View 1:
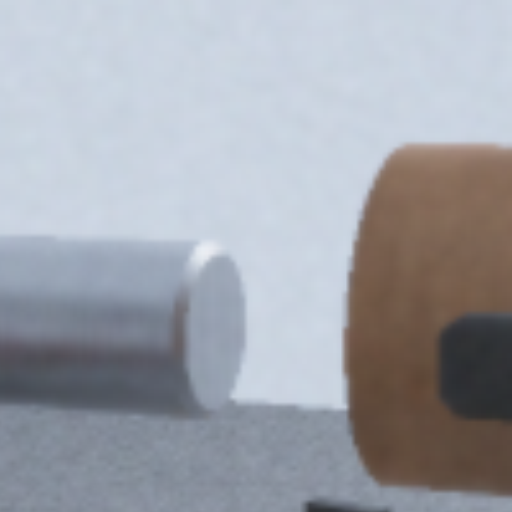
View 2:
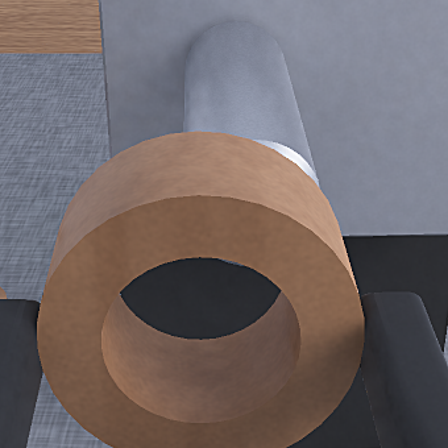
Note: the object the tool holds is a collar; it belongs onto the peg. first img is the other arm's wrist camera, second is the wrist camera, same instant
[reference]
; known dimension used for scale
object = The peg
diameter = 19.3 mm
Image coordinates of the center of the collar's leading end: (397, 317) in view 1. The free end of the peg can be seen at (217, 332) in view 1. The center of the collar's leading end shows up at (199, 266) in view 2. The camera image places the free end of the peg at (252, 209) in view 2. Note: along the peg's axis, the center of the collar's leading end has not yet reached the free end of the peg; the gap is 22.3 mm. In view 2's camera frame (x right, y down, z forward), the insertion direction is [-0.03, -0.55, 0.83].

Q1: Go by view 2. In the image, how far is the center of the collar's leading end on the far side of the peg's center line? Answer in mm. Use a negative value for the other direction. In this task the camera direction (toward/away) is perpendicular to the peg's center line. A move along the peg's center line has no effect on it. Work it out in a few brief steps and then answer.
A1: View 2: leading end at (199, 266), peg at (252, 209)
View 1: leading end at (397, 317), peg at (217, 332)
Let g be the gap along the axis, d the offset away from view 2's camera, and s the offset to the right in view 2
s ≈ -7.2 mm
In view 2 it looks 5.8 mm out along the axis: 0.44 g + 0.9 d + 0.06 s = 5.8
In view 1 it looks 17.6 mm out along the axis: 0.93 g + 0.08 d + 0.37 s = 17.6
Solving: g = 22.1 mm, d = -3.9 mm
=> -3.9
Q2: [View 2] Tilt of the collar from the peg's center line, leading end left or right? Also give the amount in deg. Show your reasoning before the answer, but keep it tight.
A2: Leading end at (199, 266)
10 mm back along its center line: (200, 312)
If it were straight, that would be at (200, 312)
The difference has a component of 0.0 px left
At about 9.3 px/mm, that's 0.0 / 9.3 = 0.0 mm
Its tail end leans asin(0.0 / 10) = 0° that way
=> 0°
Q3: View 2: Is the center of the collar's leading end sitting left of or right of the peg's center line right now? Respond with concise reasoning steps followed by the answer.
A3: Leading end at (199, 266), peg at (252, 209)
Gap along the axis ≈ 22.3 mm
Pushed straight on, it lands at (198, 186)
Its miss has a component of 52.7 px left
Scale that way ≈ 7.29 px/mm
Offset = 52.7 / 7.29 = 7.2 mm
=> Left
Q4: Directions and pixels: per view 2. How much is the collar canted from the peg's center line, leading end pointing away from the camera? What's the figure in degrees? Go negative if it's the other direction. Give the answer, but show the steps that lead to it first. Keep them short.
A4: If it were straight, the collar would be seen about 29° from end-on
It's seen about 29° from end-on
Its tail end leans 29 - 29 = 0°
=> 0
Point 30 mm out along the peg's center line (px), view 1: (492, 346)
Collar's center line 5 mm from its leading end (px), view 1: (447, 319)
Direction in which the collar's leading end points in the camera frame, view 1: [-0.90, -0.10, 0.43]
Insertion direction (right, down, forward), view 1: [-0.90, -0.10, 0.43]
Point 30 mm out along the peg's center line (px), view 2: (268, 326)
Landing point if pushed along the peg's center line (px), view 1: (189, 308)
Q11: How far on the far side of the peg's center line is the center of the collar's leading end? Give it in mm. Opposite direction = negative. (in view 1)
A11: -7.9
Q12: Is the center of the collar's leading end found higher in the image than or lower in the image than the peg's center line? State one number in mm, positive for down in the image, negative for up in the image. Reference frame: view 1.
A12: -2.4
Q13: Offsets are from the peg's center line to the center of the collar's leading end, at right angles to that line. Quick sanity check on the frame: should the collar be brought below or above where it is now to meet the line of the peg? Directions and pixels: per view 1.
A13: Below
